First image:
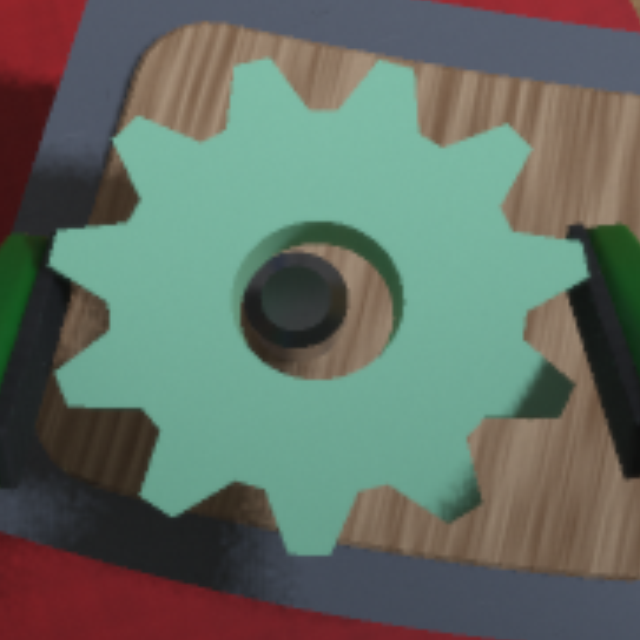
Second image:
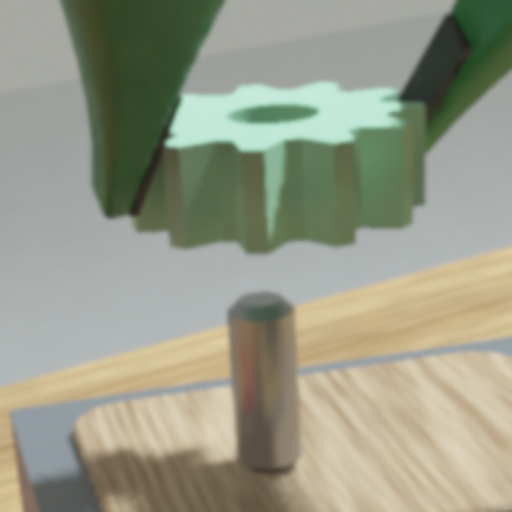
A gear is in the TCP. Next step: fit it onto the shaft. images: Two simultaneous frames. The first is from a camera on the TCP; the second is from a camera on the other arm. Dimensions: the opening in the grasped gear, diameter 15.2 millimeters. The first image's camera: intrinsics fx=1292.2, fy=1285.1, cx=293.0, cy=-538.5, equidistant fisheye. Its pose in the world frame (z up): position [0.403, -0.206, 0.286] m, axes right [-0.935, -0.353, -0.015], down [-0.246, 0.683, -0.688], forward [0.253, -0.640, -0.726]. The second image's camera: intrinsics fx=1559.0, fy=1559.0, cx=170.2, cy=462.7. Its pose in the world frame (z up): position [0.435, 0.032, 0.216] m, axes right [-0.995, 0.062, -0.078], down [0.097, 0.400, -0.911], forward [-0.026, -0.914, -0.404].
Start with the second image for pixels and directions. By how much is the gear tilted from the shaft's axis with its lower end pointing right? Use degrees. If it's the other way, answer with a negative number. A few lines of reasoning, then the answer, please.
Lower end at x=276, y=210
10 mm back along its center line: x=274, y=150
If it were straight, that would be at x=273, y=150
The difference has a component of 0.6 px right
At about 6.19 px/mm, that's 0.6 / 6.19 = 0.1 mm
Its rear end leans asin(0.1 / 10) = 1° that way, so its lower end points left
Answer: -1
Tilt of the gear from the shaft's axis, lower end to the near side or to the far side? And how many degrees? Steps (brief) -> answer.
Lower end at x=276, y=210
10 mm back along its center line: x=274, y=150
If it were straight, that would be at x=273, y=150
The difference has a component of 0.1 px to the near side
At about 1.39 px/mm, that's 0.1 / 1.39 = 0.1 mm
Its rear end leans asin(0.1 / 10) = 1° that way, so its lower end points to the far side
Answer: 1° to the far side
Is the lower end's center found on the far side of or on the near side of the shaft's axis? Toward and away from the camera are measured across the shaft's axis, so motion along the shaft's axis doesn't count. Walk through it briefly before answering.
Lower end at x=276, y=210, shaft at x=260, y=298
Gap along the axis ≈ 15.6 mm
Pushed straight on, it lands at x=281, y=301
Its miss has a component of 3.8 px to the near side
Scale that way ≈ 1.85 px/mm
Offset = 3.8 / 1.85 = 2.1 mm
Answer: near side
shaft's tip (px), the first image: x=295, y=298
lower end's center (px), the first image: x=316, y=314
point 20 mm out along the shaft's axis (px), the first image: x=293, y=277
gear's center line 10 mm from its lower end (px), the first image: x=317, y=305
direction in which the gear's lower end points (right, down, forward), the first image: [0.01, 0.68, 0.73]
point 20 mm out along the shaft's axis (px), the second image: x=253, y=183
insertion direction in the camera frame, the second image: [0.08, 0.91, 0.40]
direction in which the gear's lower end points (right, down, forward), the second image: [0.07, 0.91, 0.41]
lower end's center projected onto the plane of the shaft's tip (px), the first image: x=316, y=326
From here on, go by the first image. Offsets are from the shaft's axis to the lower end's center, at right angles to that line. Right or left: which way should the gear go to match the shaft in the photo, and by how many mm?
Left, 2.3 mm
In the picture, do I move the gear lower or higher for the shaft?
Move it higher in the picture.
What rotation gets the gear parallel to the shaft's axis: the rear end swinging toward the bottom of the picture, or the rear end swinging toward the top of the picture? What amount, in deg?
1° up
